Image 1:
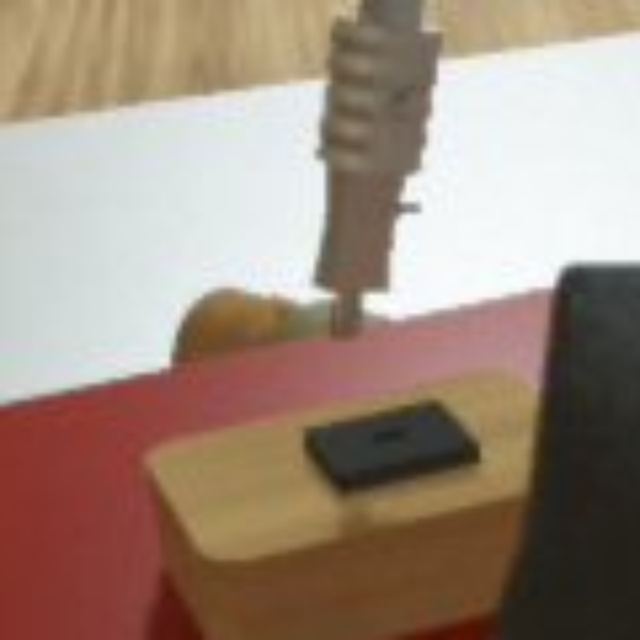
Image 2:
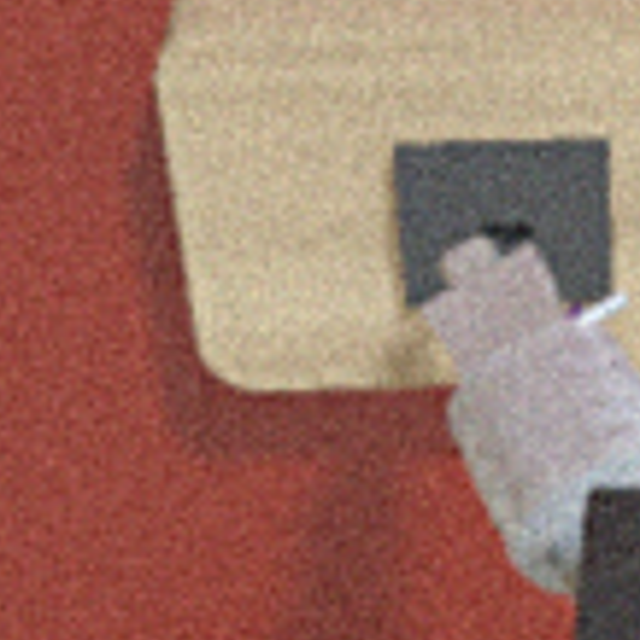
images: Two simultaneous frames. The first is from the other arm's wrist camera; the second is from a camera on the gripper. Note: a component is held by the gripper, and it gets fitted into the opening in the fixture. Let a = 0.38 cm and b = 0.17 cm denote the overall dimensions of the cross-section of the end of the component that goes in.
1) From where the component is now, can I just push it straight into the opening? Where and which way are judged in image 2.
Not yet. Swing the component's back end 16.7 degrees to the left and 5.6 degrees away from the viewer, pivoting on its tip. Twist it 23.2 degrees clockwise, as seen from its back end. Shift the component 2.7 mm to the right and 4.7 mm away from the viewer. Then push it straight in.
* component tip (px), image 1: [343, 337]
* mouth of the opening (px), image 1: [389, 435]
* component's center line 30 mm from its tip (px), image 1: [386, 40]
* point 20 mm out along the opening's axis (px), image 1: [366, 251]
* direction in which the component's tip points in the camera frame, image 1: [-0.18, 0.91, 0.37]
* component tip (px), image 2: [465, 254]
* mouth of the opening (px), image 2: [505, 233]
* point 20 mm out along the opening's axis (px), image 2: [498, 407]
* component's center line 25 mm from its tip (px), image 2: [574, 460]
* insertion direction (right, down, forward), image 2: [-0.01, -0.62, 0.78]
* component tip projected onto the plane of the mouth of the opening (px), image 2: [470, 176]
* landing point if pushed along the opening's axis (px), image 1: [354, 423]
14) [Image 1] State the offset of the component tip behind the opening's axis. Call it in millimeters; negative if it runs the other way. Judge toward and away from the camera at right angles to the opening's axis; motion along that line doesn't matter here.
4.3
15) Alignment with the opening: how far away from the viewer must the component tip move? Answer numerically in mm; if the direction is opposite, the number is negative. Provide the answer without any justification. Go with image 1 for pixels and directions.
-4.3
